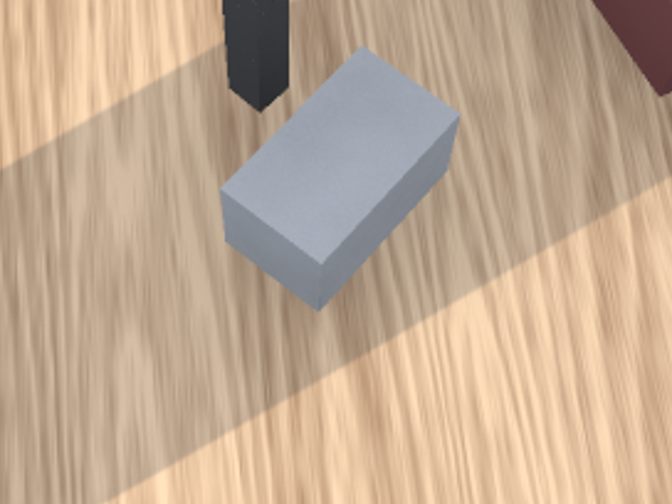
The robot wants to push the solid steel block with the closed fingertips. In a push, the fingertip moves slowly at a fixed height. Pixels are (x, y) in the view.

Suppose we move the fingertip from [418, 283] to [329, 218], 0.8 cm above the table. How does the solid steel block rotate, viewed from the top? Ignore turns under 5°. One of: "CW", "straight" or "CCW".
CW

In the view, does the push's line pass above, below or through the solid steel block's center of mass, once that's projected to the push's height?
Below it

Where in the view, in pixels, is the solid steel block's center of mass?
[340, 179]
